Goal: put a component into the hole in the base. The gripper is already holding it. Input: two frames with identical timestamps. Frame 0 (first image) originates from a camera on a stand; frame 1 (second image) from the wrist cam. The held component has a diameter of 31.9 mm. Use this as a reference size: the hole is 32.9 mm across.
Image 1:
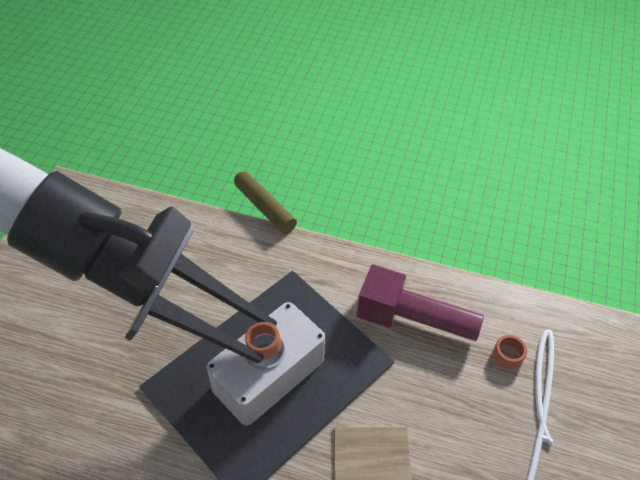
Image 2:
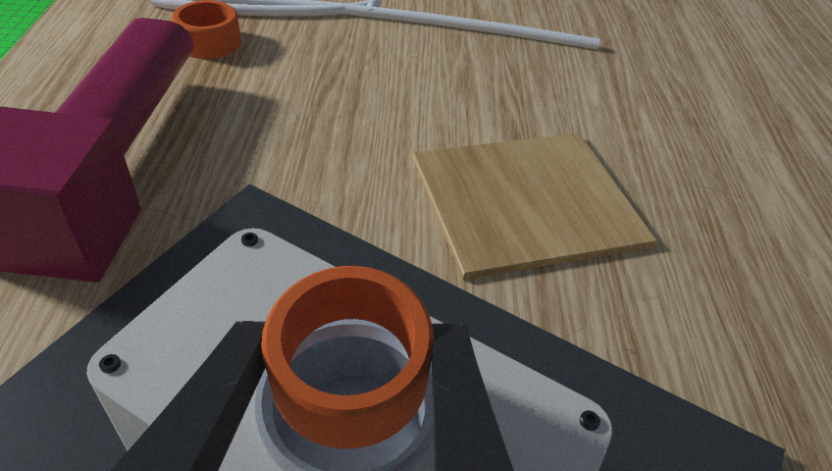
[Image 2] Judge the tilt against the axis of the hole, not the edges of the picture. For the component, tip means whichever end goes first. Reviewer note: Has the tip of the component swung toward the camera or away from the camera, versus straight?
The tip has swung 5° away from the camera.
